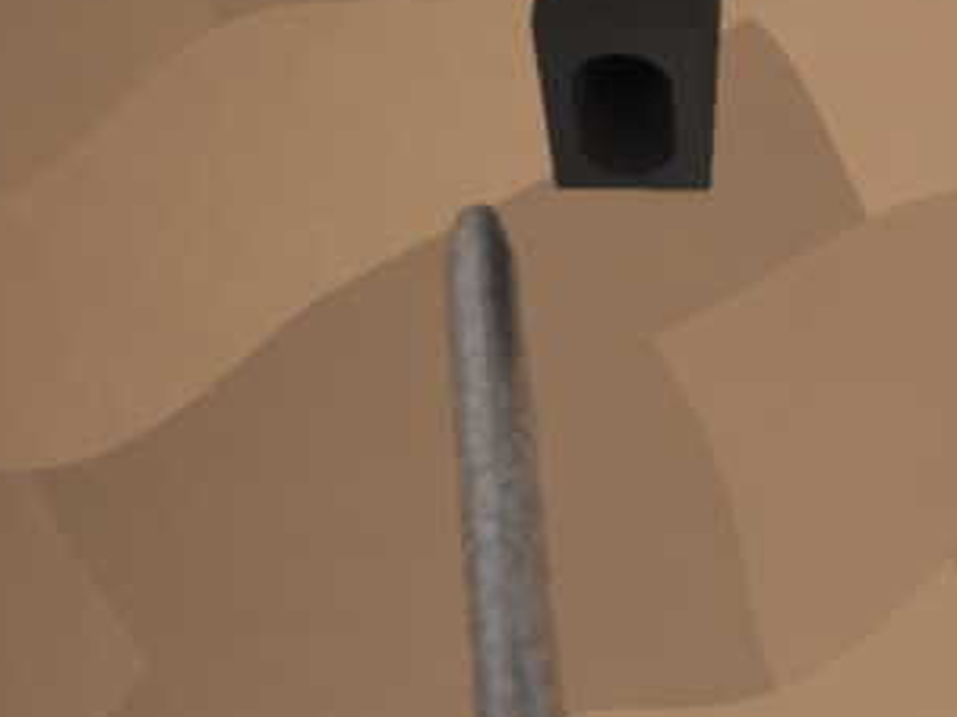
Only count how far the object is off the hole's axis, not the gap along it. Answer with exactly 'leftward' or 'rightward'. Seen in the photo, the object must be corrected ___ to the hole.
rightward

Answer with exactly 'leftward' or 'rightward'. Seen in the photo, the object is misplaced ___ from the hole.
leftward

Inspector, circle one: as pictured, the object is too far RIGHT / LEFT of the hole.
Left

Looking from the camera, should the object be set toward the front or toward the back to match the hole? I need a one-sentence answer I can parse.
It should be set toward the front.

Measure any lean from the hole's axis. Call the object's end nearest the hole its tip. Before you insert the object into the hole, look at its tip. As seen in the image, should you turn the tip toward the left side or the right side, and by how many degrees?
The right side, 11 degrees

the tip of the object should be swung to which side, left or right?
right

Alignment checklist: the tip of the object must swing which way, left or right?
right
